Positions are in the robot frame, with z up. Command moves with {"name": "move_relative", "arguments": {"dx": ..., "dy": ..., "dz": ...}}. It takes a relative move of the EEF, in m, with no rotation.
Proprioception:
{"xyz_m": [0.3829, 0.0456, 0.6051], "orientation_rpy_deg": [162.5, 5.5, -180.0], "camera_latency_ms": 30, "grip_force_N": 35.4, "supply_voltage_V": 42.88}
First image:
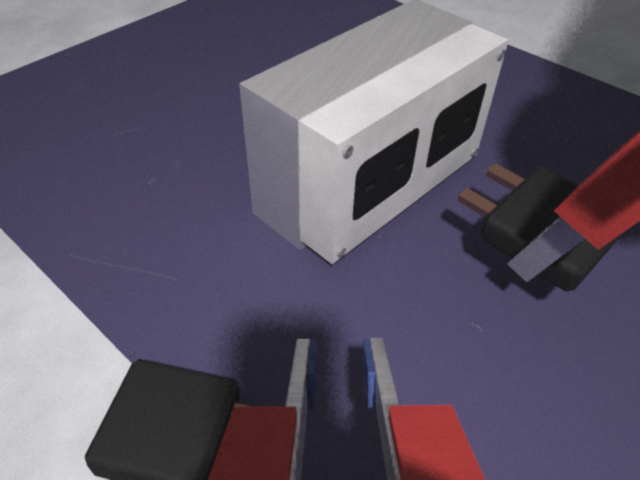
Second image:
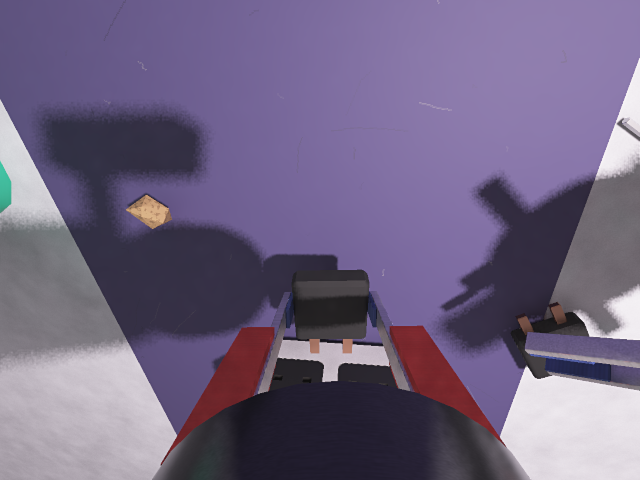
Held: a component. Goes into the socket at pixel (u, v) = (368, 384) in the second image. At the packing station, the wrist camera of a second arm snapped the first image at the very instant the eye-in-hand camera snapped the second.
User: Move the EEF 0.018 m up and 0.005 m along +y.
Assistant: {"name": "move_relative", "arguments": {"dx": 0.0000, "dy": 0.0050, "dz": 0.0180}}
